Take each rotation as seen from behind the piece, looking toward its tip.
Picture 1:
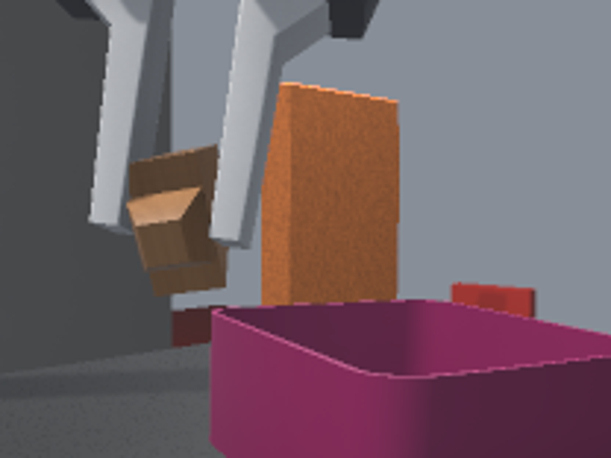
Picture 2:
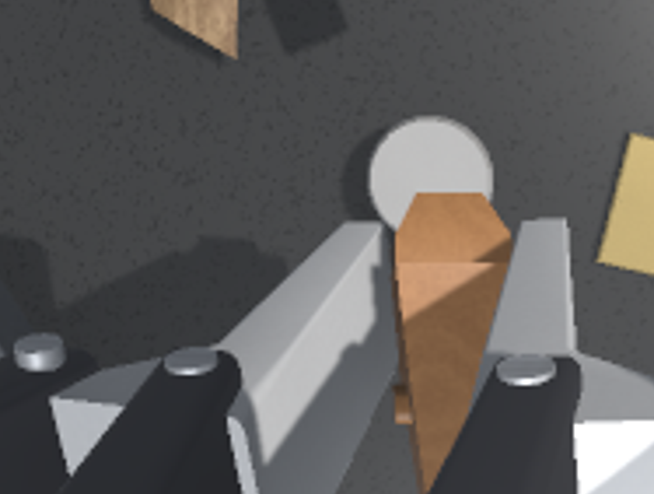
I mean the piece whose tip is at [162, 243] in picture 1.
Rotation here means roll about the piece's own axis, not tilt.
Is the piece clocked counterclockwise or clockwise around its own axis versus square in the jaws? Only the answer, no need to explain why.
Clockwise
